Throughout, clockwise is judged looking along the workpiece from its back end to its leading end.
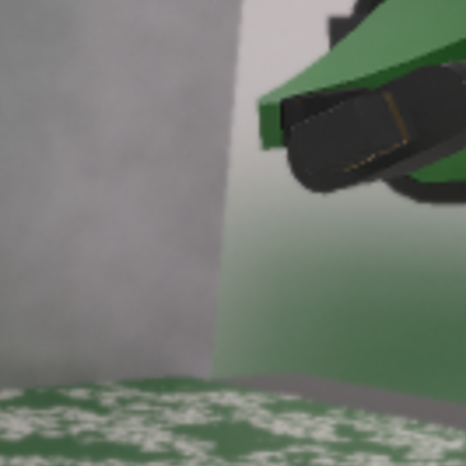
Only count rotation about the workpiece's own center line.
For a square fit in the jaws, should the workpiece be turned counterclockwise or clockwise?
counterclockwise
